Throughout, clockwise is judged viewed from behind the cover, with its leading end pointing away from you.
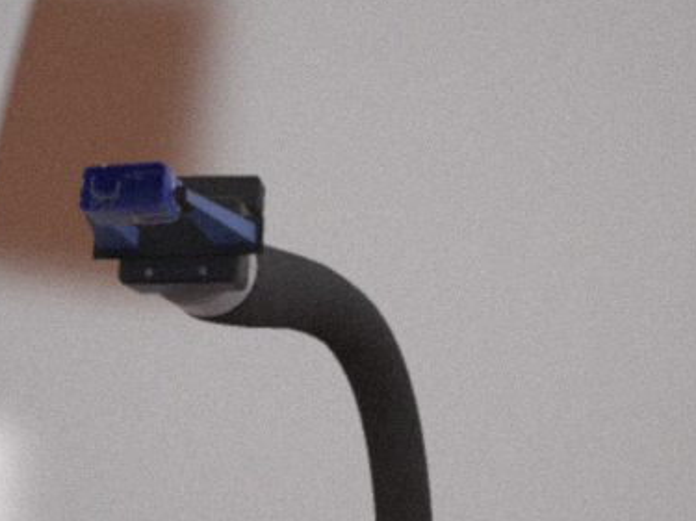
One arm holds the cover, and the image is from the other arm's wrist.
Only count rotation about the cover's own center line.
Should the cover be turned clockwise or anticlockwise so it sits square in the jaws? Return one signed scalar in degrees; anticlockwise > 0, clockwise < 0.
0
